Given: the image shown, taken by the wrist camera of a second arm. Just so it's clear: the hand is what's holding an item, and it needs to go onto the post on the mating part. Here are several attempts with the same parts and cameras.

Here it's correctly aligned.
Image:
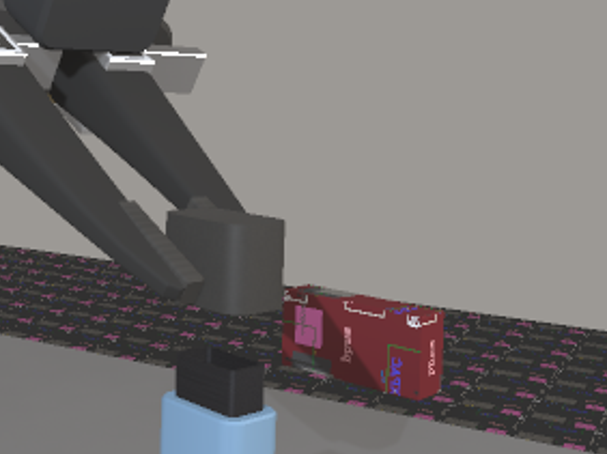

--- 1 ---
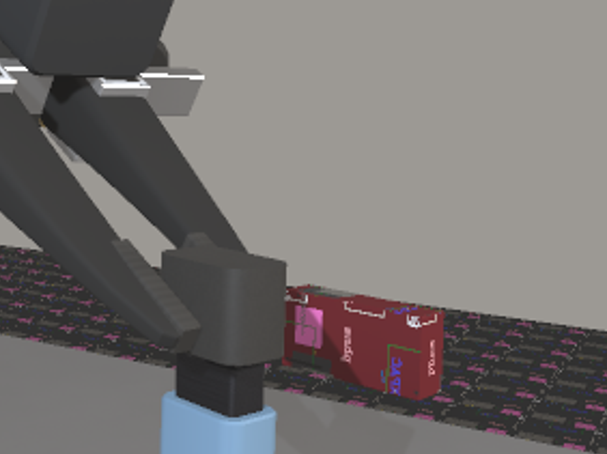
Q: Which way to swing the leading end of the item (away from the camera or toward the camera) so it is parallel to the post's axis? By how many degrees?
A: 0.0°

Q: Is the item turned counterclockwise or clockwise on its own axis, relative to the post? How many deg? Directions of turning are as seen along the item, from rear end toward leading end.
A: 0.0°

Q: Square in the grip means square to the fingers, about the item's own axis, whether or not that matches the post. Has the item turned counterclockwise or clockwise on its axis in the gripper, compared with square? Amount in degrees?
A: 0.0°

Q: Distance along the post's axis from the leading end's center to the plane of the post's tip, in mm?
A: 5.3 mm

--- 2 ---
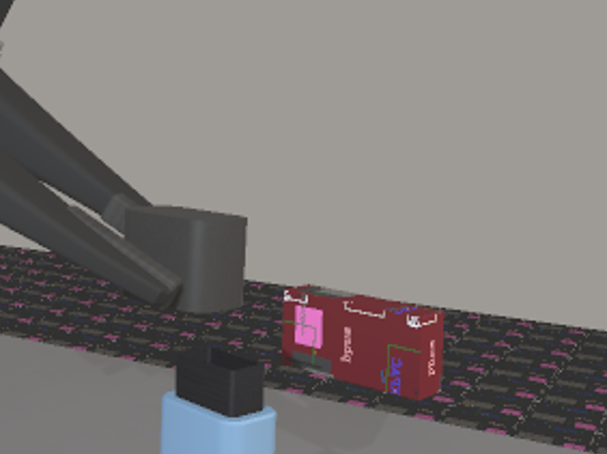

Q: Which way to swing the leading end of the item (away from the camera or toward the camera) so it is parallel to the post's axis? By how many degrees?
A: Away, 0.8°

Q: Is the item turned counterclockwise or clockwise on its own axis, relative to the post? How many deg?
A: Counterclockwise, 6.4°

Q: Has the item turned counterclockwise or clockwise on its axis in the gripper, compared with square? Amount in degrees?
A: Clockwise, 25.0°

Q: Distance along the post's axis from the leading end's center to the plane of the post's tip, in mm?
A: 13.3 mm

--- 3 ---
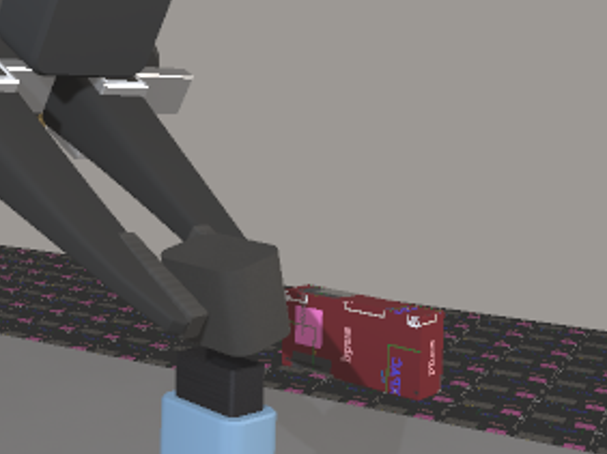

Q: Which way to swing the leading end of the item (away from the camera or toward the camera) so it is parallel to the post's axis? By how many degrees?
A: Toward, 10.3°

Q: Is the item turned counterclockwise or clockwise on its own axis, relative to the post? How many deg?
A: Clockwise, 1.3°

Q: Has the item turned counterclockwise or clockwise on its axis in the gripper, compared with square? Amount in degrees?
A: Clockwise, 4.4°

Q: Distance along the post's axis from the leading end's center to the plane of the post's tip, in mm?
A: 5.5 mm

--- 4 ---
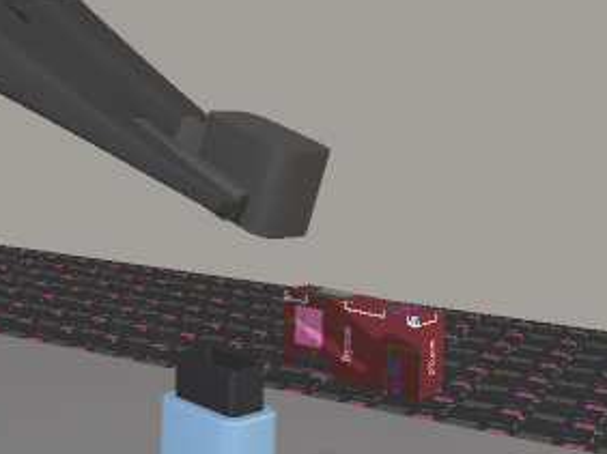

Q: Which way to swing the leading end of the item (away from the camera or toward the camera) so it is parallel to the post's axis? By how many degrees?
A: Toward, 10.7°

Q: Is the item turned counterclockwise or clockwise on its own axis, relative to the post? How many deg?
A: Counterclockwise, 2.4°

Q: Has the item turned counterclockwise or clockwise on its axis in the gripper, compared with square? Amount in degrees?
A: Clockwise, 21.3°

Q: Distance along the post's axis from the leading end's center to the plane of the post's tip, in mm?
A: 33.2 mm

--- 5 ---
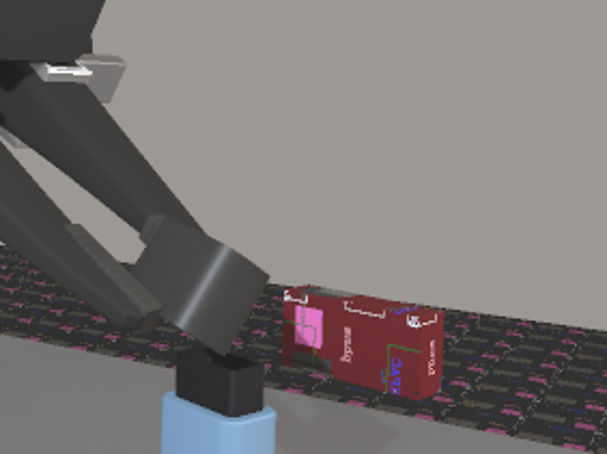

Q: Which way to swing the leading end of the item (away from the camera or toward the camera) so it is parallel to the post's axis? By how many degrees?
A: Away, 14.1°

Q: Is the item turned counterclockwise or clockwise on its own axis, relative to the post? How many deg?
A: Clockwise, 1.2°

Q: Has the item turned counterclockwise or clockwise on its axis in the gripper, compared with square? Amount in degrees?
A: Clockwise, 14.7°

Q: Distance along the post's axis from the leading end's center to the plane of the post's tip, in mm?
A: 9.7 mm

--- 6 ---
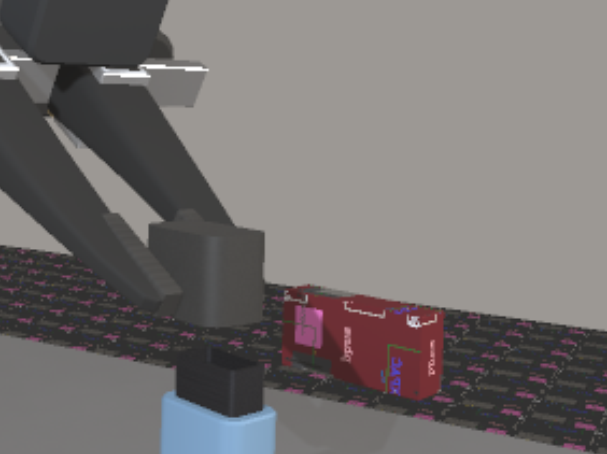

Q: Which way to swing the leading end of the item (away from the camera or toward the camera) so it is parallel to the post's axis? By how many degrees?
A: Away, 0.9°

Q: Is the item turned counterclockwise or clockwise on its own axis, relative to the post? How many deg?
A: Clockwise, 2.8°

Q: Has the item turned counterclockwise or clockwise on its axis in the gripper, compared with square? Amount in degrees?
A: 0.0°

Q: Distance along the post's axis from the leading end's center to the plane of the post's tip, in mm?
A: 9.8 mm
